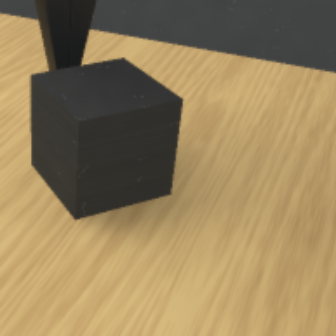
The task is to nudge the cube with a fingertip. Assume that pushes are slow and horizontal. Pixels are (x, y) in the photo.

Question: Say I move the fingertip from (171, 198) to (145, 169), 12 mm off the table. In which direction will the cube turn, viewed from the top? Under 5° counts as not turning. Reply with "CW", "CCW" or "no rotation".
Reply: CCW
